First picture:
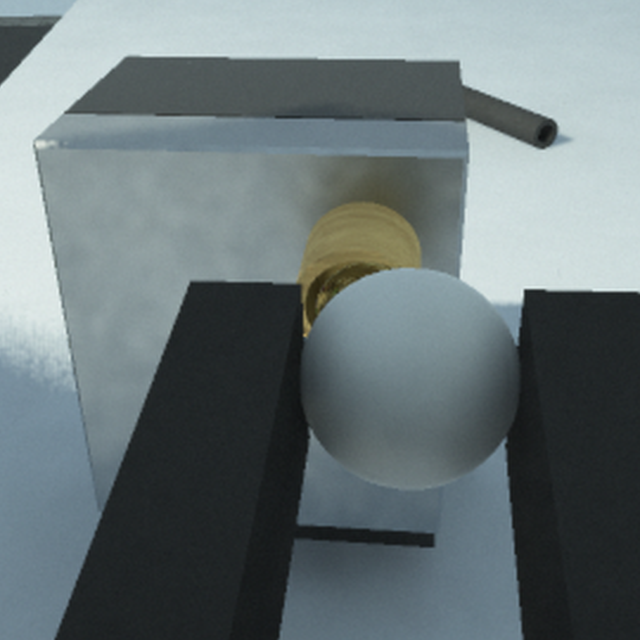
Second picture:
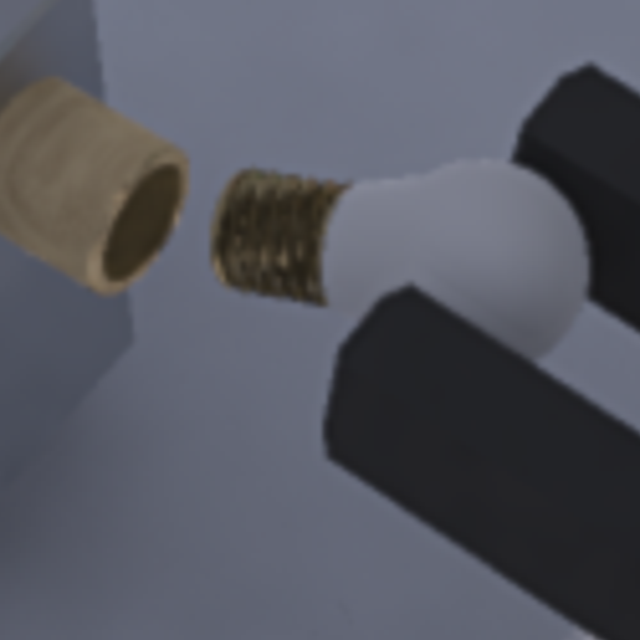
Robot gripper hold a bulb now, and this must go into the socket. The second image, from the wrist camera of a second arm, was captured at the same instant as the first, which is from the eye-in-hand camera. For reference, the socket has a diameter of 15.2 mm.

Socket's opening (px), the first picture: [355, 308]
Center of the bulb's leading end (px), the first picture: [365, 311]
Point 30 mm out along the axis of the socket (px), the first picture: [339, 429]
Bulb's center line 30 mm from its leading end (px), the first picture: [411, 382]
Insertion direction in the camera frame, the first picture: [0.11, -0.52, 0.85]
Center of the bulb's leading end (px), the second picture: [237, 228]
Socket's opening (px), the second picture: [143, 223]
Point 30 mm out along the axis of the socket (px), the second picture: [359, 351]
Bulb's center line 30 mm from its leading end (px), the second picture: [489, 272]
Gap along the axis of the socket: 12 mm
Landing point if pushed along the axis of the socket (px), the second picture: [150, 178]
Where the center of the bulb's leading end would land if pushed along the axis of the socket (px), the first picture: [369, 270]
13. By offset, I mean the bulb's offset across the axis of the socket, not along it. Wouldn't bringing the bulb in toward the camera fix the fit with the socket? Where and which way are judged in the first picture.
No
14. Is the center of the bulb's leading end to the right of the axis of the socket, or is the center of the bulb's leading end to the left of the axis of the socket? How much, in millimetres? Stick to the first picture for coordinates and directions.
Right, 1 mm
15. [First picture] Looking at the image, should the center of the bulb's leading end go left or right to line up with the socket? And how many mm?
Left, 1 mm
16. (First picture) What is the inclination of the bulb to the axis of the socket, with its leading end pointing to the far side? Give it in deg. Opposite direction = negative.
17
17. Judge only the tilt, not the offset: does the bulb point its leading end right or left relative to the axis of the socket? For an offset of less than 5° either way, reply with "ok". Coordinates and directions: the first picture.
Left
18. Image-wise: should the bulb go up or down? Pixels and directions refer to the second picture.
Down
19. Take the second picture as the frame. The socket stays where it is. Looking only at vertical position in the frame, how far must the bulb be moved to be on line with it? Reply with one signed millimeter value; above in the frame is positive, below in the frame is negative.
-5 mm
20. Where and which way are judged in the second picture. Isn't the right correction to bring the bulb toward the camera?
No
